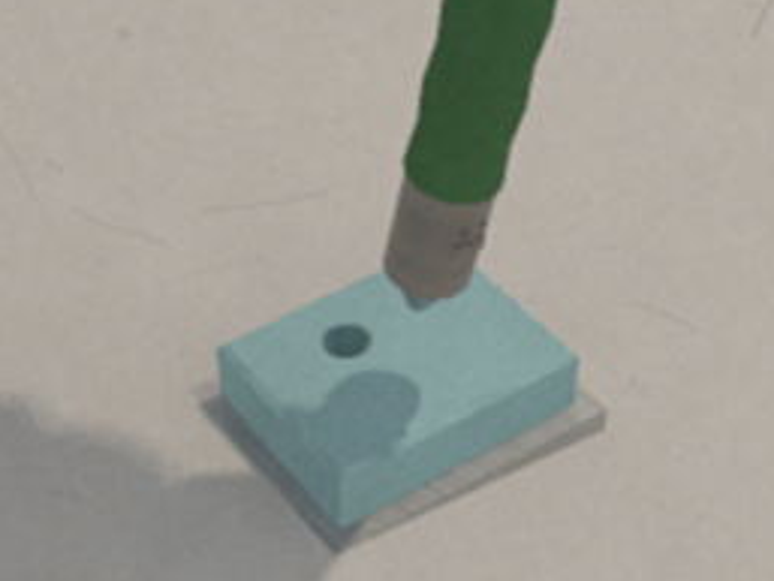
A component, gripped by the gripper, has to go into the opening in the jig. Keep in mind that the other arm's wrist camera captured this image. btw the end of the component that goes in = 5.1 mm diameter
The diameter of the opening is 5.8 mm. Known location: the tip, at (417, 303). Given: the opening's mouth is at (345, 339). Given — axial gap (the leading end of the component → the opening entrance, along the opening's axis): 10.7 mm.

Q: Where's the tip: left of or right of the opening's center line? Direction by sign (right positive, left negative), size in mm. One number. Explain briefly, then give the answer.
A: Tip at (417, 303), opening at (345, 339)
Gap along the axis ≈ 10.7 mm
Pushed straight in, it lands at (416, 370)
Its miss has a component of 70.3 px right
Scale that way ≈ 8.51 px/mm
Offset = 70.3 / 8.51 = 8.3 mm
=> +8.3
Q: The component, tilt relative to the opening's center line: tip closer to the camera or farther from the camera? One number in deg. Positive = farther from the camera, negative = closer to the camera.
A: +3
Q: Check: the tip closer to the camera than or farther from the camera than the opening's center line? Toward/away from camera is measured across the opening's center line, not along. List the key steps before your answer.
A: Tip at (417, 303), opening at (345, 339)
Gap along the axis ≈ 10.7 mm
Pushed straight in, it lands at (416, 370)
Its miss has a component of 31.5 px closer to the camera
Scale that way ≈ 5.97 px/mm
Offset = 31.5 / 5.97 = 5.3 mm
=> Closer
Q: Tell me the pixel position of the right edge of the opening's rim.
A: (370, 339)
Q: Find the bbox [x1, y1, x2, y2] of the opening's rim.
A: [321, 322, 370, 356]
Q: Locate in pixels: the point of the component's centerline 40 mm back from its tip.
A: (495, 15)
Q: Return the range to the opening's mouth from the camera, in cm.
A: 20.8 cm
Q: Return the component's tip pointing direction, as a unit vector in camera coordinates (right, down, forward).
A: [-0.13, 0.64, 0.76]
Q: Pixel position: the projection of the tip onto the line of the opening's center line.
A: (344, 272)
